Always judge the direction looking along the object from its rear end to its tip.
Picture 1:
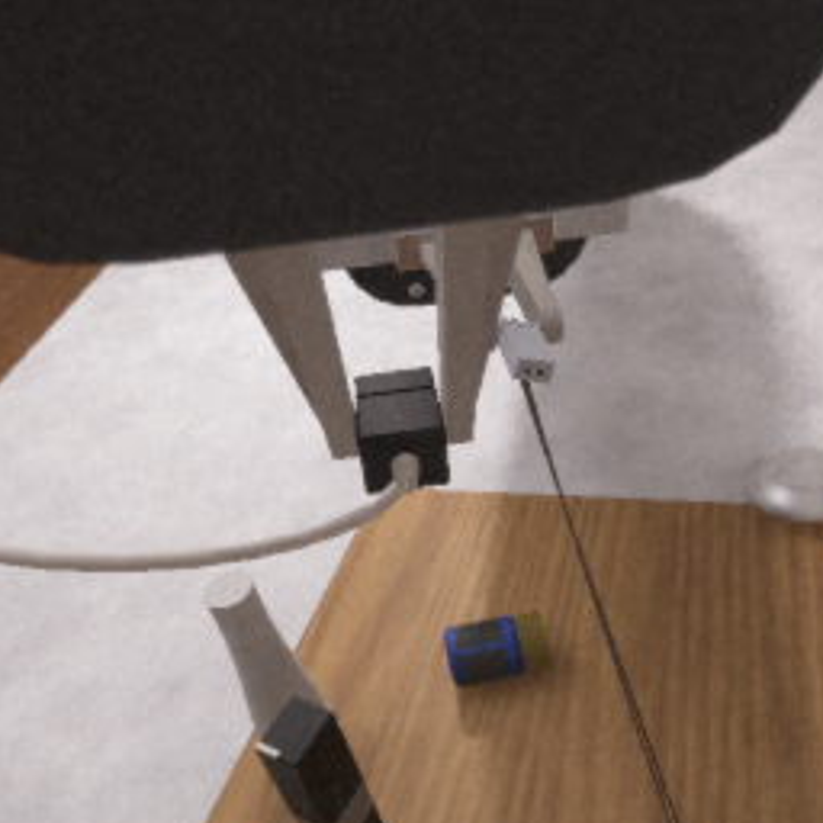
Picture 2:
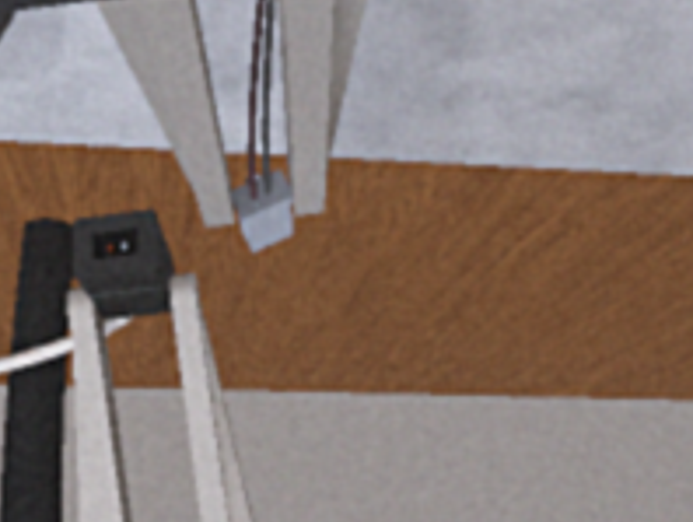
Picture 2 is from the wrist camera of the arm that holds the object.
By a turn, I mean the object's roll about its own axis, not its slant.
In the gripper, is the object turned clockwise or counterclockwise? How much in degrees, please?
18° counterclockwise
